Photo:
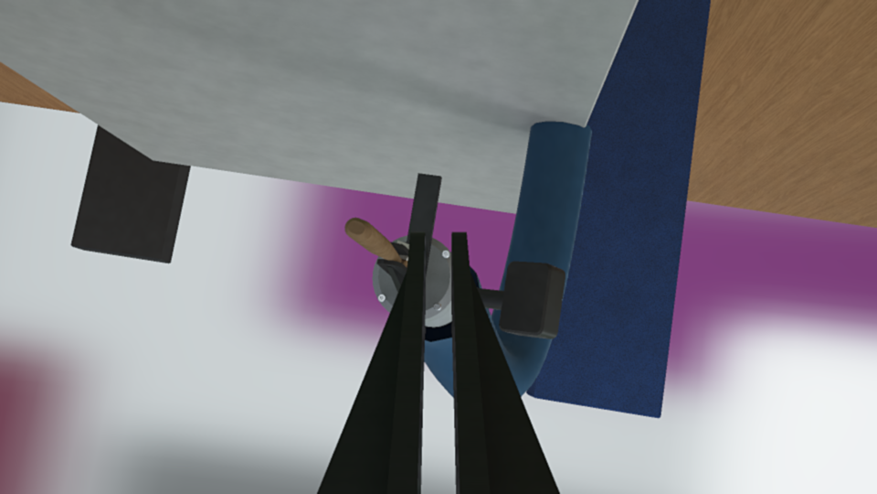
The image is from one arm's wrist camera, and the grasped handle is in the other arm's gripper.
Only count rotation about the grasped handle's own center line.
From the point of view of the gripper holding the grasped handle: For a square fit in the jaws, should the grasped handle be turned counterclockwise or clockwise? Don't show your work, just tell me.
clockwise
